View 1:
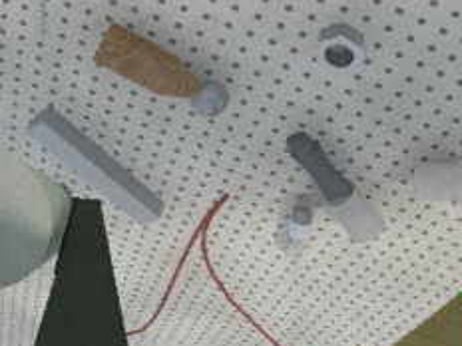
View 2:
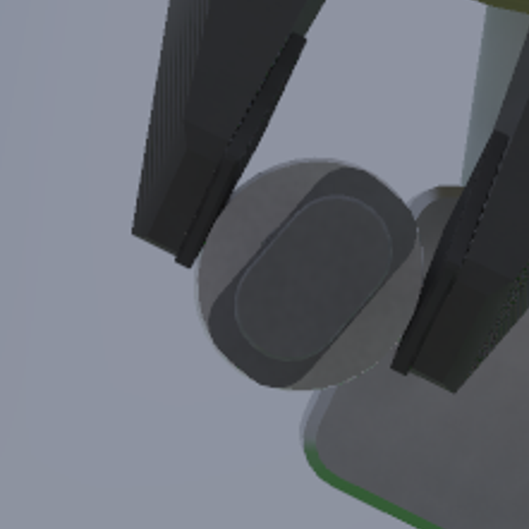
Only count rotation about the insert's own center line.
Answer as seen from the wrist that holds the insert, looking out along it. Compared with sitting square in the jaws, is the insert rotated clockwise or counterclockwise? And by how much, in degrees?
counterclockwise, 15°
